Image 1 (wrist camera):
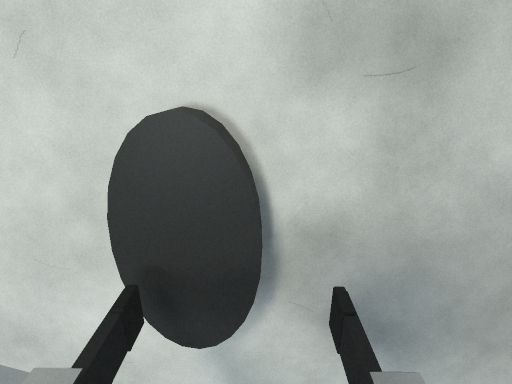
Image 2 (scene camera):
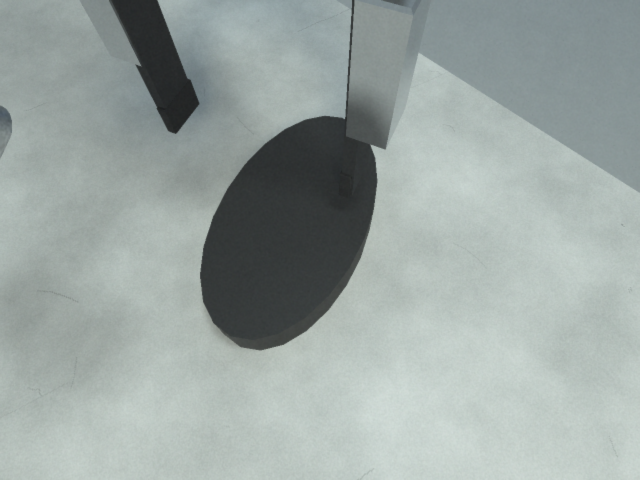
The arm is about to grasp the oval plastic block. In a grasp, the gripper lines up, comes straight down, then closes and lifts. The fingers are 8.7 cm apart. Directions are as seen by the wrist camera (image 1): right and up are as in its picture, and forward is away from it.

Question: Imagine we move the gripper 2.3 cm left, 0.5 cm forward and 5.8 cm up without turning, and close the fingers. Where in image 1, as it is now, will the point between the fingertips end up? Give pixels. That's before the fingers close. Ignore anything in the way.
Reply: (187, 179)

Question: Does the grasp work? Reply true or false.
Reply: true
